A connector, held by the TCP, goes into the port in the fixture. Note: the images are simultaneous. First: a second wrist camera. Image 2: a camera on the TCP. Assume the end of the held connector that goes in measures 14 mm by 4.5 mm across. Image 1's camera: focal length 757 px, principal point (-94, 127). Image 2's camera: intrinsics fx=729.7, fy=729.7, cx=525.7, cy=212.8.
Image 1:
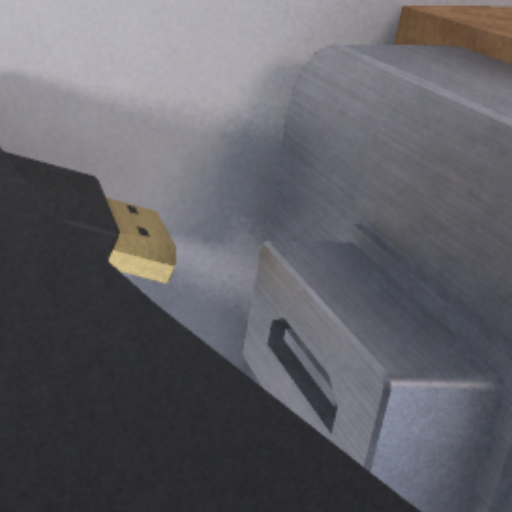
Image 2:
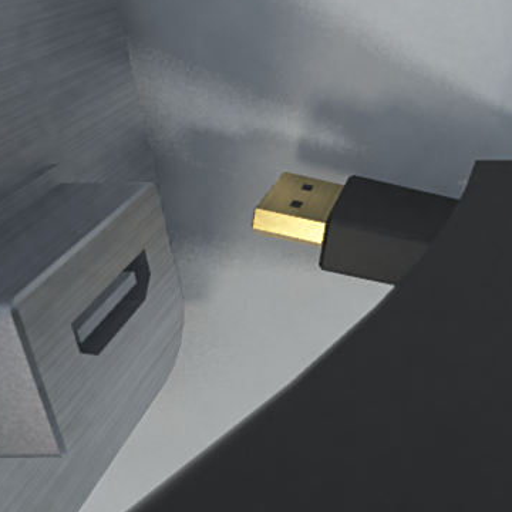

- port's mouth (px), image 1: (300, 365)
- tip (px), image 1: (161, 242)
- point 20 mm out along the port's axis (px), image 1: (109, 362)
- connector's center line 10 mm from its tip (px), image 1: (92, 223)
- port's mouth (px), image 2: (117, 304)
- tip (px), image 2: (267, 203)
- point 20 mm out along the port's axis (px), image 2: (316, 302)
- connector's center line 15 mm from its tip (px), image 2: (378, 228)
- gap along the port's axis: 7.1 mm
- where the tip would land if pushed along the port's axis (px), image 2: (213, 204)
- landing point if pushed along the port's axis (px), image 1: (213, 242)
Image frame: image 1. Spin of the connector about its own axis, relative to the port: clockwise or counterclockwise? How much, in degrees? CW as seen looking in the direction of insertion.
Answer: clockwise, 3°
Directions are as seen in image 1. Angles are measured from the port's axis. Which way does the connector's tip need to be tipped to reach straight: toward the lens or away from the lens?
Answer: Toward the lens, by 7°.
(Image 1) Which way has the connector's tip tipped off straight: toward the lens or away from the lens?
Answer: Away from the lens, by 7°.
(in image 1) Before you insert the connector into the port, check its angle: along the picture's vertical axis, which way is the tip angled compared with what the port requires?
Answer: Down
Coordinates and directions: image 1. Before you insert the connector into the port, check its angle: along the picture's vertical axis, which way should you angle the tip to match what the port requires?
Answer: Up
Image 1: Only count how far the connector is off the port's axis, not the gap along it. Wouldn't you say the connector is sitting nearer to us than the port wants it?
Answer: No
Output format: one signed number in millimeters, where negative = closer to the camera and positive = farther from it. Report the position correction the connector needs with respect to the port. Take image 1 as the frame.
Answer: -21.9
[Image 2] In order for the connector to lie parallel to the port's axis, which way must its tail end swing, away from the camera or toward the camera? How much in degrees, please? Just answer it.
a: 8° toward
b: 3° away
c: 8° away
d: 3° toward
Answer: a
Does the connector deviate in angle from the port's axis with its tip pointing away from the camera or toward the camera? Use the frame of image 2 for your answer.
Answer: toward
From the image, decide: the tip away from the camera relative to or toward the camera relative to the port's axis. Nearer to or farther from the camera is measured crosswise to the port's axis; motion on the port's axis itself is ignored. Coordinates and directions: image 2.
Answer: away
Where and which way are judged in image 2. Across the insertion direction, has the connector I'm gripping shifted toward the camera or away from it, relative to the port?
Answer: It has shifted away from the camera.
